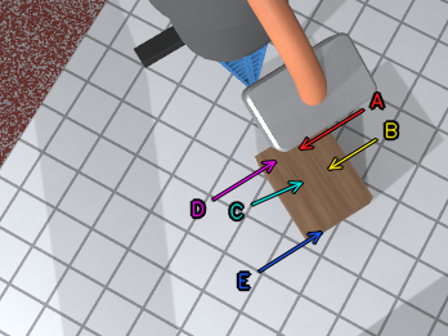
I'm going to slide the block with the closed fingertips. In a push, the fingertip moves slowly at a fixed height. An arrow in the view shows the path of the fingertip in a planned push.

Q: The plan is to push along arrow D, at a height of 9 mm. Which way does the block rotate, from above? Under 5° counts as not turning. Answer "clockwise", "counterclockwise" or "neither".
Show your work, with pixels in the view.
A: The push goes from (213, 199) to (274, 161).
In the view, it goes mostly right.
The center of mass is at (313, 180).
The push's line passes above the center of mass.
Pushing right, above the center of mass, turns it clockwise.
Answer: clockwise
